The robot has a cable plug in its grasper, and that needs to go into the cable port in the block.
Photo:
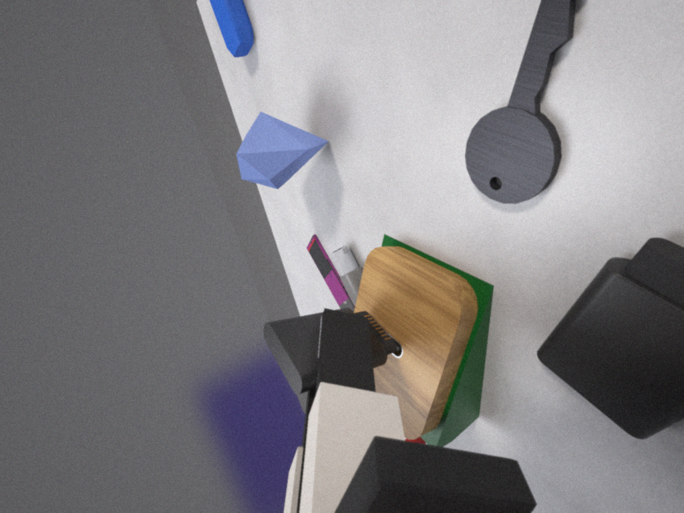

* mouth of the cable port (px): (382, 337)
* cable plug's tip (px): (378, 330)
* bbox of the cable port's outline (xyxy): [364, 317, 403, 359]
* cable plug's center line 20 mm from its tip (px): (342, 340)
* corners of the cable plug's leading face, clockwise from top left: (364, 308), (398, 345), (393, 355), (360, 318)
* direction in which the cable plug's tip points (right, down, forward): [0.79, -0.05, 0.61]
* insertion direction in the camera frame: [0.81, -0.03, 0.58]
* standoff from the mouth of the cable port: 2.8 mm
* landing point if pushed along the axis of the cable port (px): (383, 329)
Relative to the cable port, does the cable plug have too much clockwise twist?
Yes.
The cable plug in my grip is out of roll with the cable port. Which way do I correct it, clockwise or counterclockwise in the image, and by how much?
Counterclockwise, by 11°.
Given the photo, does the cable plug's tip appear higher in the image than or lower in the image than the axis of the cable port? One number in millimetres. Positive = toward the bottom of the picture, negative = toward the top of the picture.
-3.2
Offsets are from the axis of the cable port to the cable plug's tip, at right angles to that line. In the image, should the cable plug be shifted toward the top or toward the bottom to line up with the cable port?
Toward the bottom
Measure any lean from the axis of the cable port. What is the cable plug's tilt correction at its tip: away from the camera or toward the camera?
The tip needs 2° toward the camera.
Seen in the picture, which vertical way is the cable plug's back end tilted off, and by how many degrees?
Down, 2°
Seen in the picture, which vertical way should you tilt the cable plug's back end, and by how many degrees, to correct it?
Up, 2°
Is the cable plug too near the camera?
Yes
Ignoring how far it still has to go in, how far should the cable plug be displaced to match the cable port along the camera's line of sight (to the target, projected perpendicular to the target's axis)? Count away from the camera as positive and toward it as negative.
+1.6 mm
